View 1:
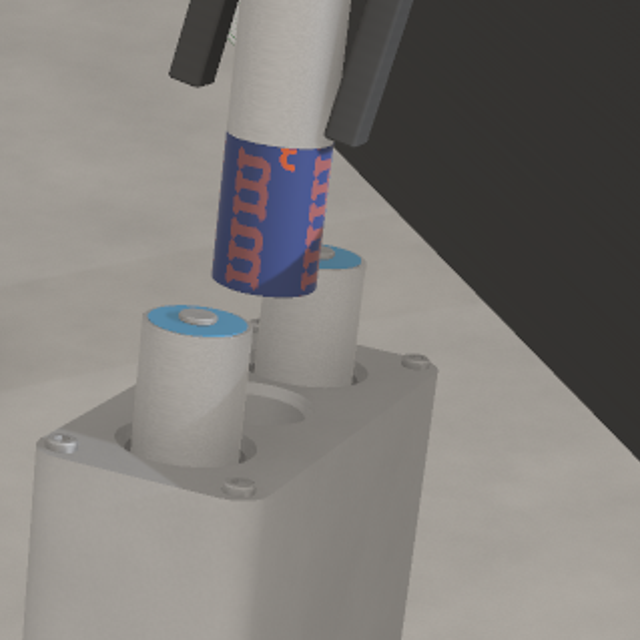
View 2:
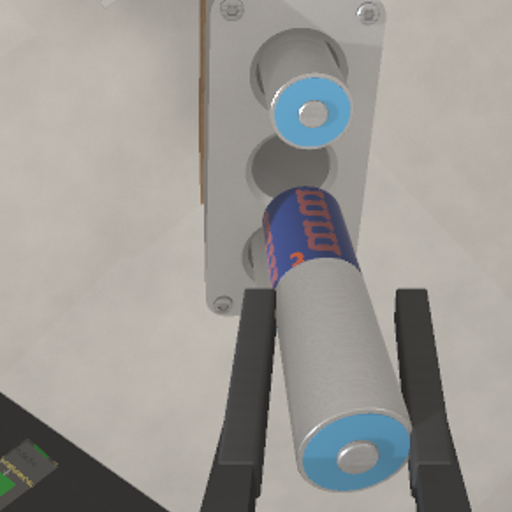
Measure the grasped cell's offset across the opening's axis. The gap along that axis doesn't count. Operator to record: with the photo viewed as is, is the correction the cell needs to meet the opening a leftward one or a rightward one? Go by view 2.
Rightward

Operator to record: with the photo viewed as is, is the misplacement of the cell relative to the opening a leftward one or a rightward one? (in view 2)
Leftward
